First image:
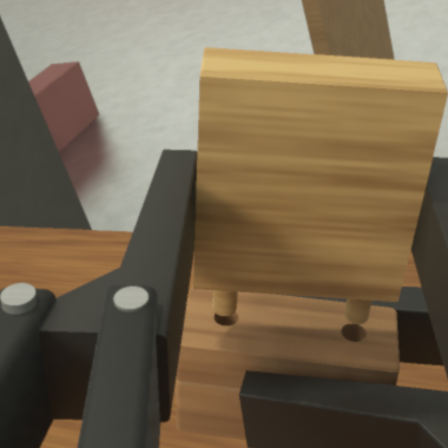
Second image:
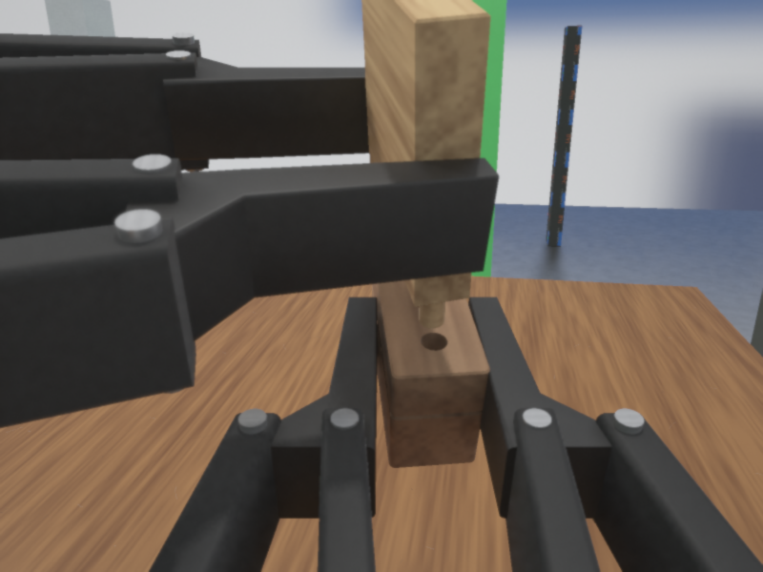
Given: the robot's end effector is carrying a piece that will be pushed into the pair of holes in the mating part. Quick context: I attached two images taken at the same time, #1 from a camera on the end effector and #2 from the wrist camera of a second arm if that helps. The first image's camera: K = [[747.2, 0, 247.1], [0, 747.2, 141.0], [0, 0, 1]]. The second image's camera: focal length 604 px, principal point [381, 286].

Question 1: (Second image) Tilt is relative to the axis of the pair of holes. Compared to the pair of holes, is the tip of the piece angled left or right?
Right.

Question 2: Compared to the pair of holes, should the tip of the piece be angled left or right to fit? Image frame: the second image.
Left.

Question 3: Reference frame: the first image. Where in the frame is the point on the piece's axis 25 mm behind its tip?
[302, 221]

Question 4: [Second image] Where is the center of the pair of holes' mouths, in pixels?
[423, 299]

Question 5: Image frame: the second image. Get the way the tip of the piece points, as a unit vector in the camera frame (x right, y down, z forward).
[0.03, 0.78, 0.62]

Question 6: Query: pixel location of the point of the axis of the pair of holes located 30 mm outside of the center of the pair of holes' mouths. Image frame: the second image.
[432, 174]

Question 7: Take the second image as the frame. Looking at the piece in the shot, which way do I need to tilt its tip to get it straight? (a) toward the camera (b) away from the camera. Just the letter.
a

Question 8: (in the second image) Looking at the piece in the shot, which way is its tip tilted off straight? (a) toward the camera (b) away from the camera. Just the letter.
b

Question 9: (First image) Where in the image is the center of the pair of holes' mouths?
[289, 324]

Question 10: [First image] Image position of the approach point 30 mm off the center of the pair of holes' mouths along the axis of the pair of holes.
[299, 211]

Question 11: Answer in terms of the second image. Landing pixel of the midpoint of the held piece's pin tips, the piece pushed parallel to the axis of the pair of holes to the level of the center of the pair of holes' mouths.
[413, 300]

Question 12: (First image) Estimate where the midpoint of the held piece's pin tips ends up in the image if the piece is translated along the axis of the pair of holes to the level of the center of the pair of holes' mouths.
[288, 332]

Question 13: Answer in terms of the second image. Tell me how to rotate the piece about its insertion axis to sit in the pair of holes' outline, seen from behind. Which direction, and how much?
Clockwise, 6.1 degrees

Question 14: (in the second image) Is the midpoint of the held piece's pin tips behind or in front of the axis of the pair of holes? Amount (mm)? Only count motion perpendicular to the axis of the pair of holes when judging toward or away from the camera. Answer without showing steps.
0.5 mm in front

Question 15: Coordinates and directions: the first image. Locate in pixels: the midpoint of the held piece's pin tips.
[290, 313]

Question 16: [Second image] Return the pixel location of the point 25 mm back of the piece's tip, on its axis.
[414, 175]

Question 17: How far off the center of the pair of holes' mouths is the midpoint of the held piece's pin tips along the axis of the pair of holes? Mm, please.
5.5 mm

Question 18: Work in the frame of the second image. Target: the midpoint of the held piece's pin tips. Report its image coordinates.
[414, 279]

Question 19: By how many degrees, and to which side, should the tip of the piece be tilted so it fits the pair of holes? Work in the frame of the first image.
1.8° to the right

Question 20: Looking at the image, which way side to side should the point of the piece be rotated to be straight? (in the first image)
Right
